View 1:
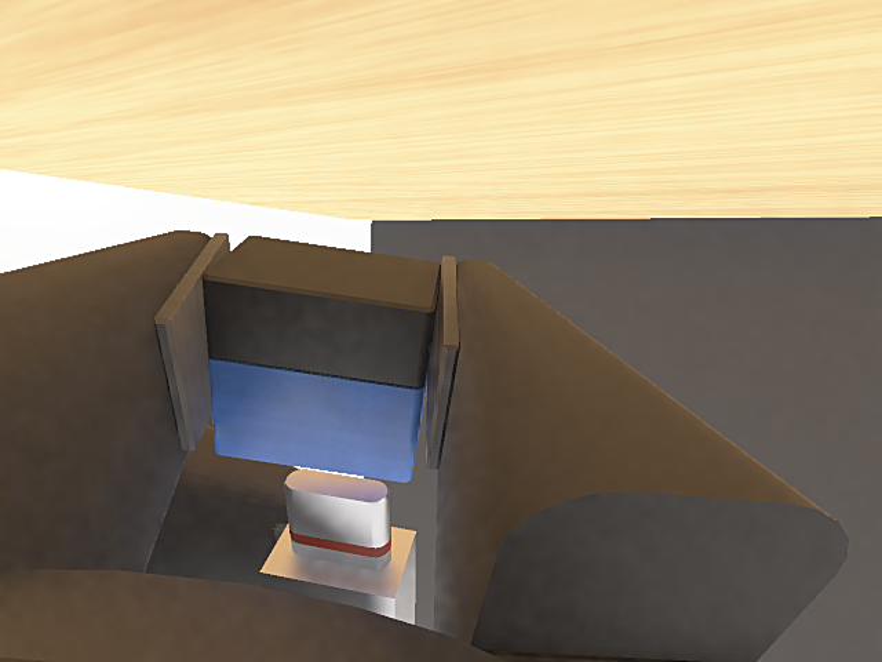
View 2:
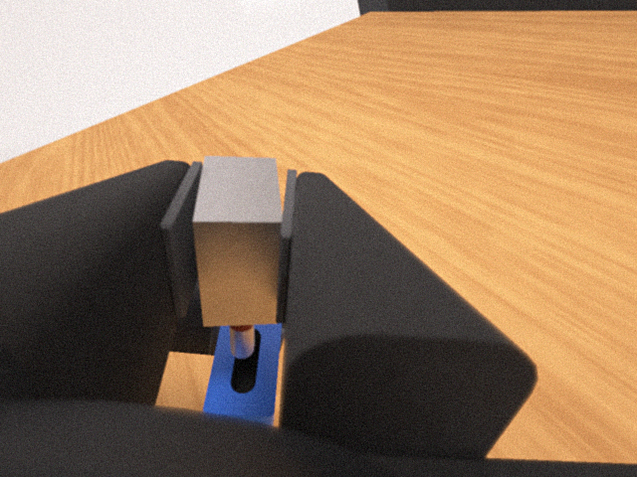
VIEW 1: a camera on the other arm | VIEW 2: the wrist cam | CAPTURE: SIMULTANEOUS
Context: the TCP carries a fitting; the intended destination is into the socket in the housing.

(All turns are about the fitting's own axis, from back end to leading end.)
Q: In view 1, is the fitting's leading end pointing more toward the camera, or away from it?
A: toward

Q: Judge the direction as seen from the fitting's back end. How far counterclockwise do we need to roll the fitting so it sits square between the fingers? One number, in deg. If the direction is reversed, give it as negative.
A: -7

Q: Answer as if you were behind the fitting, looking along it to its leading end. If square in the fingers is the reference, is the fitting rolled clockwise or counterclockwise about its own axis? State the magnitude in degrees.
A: 7° counterclockwise
